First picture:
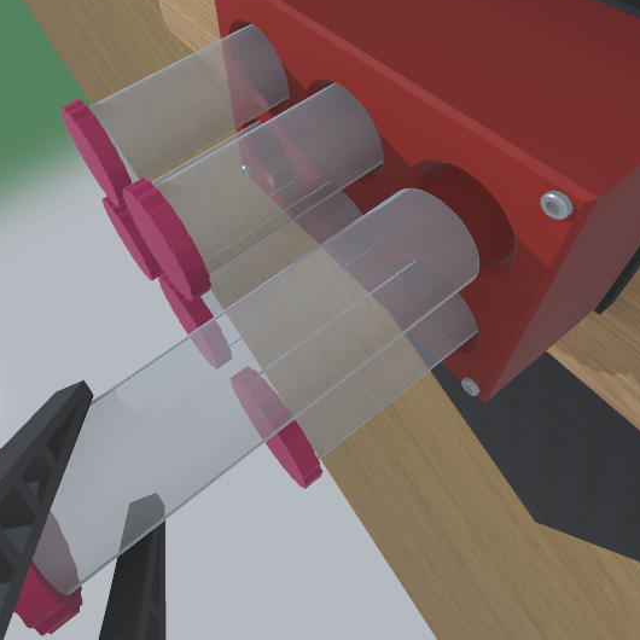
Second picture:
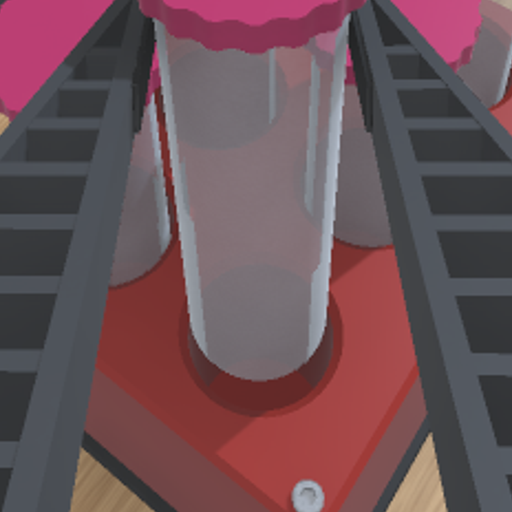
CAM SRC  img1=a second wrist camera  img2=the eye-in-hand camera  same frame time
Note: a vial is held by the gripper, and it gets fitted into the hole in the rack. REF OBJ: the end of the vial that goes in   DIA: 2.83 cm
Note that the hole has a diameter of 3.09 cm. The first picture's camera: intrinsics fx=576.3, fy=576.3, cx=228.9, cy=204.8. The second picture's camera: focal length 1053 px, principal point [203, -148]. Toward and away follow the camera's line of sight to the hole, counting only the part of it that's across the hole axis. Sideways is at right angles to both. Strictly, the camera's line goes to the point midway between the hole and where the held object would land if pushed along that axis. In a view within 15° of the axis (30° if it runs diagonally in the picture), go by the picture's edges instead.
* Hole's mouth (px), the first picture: [456, 219]
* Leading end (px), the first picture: [435, 234]
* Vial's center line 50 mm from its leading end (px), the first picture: [279, 347]
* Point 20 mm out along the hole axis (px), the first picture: [398, 260]
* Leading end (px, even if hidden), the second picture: [257, 311]
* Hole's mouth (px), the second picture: [260, 329]
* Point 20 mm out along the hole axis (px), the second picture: [260, 285]
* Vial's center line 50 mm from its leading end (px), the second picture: [254, 185]
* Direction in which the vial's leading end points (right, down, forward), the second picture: [0.04, 0.74, 0.67]
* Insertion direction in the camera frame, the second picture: [0.04, 0.74, 0.67]
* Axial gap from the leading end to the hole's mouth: 7 mm
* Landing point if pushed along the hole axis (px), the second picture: [257, 325]
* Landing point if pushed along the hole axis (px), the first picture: [454, 221]

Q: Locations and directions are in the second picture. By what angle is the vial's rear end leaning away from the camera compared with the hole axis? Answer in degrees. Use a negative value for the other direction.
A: -0.3

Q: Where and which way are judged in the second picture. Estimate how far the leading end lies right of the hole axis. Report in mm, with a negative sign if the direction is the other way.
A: -1

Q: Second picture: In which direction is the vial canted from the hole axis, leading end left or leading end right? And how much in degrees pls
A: Right, 0.3°

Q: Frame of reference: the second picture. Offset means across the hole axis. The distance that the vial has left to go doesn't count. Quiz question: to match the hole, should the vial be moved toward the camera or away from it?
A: Toward it

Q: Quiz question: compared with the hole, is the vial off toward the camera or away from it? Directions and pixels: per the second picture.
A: Away from it

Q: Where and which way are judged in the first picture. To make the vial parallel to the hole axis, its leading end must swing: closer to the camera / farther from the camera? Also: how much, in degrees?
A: Closer, 0.1°
